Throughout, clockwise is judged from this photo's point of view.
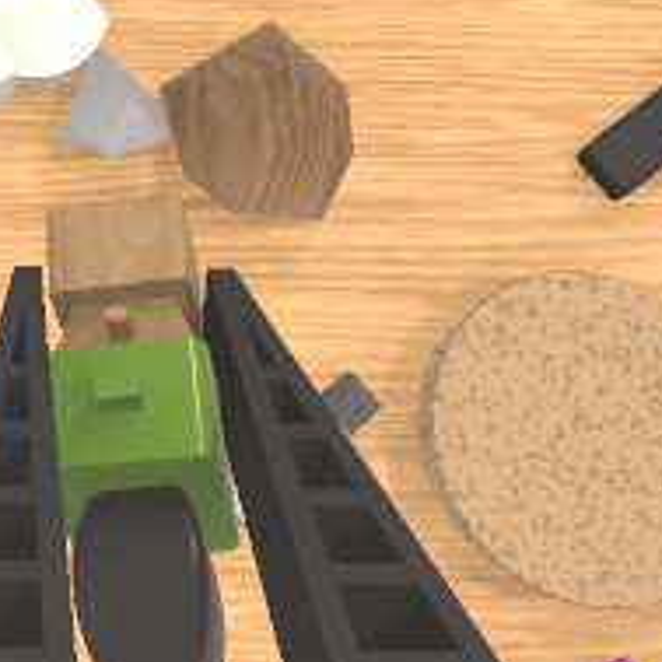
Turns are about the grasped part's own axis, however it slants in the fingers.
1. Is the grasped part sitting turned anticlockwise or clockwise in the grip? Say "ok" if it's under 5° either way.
anticlockwise
